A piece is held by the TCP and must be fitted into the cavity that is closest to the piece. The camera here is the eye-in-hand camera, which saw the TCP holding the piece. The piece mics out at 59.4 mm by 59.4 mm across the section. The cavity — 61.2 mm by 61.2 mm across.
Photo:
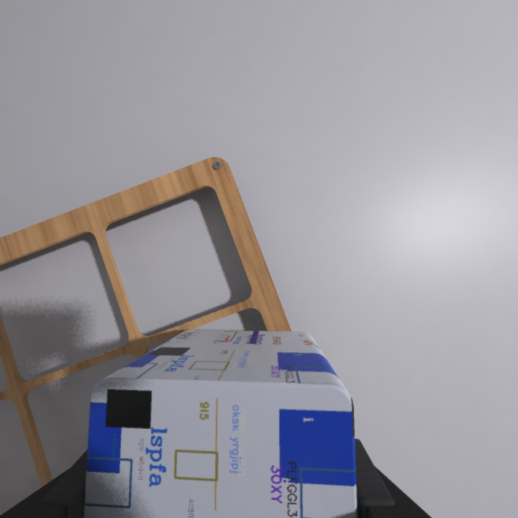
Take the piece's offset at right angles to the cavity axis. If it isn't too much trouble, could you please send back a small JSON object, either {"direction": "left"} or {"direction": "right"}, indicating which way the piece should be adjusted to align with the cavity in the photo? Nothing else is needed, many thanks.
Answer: {"direction": "left"}

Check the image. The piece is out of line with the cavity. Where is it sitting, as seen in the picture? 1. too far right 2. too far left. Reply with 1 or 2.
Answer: 1

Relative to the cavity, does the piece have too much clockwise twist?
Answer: Yes.

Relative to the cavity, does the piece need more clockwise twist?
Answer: No.

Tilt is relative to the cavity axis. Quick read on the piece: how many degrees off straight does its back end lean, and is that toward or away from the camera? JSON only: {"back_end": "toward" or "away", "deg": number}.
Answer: {"back_end": "toward", "deg": 1.9}

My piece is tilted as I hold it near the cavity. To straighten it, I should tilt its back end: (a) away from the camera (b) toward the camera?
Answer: a

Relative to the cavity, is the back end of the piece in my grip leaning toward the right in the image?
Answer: No

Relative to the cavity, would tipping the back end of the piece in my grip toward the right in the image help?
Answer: Yes

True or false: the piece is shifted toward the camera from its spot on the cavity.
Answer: True

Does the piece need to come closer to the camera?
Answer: No.

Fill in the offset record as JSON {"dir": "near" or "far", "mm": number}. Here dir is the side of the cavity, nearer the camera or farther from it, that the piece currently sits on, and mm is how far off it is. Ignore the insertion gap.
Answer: {"dir": "near", "mm": 3.4}
